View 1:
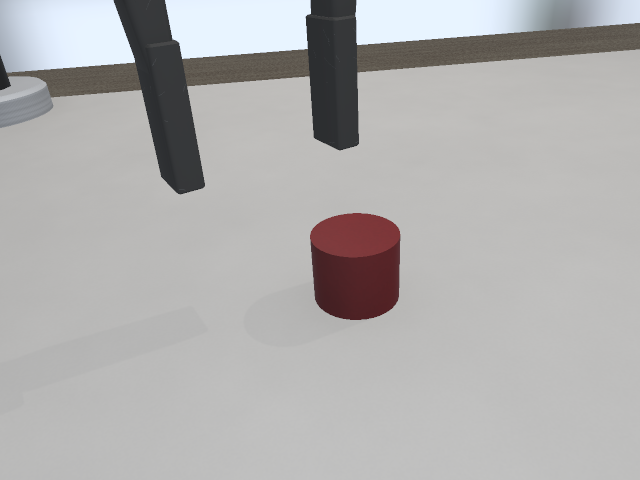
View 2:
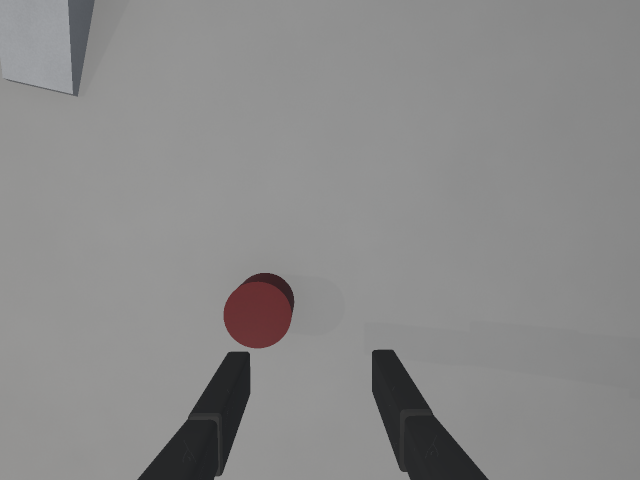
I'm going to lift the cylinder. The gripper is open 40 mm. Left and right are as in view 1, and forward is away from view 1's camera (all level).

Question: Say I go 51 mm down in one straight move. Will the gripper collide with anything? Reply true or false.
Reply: true
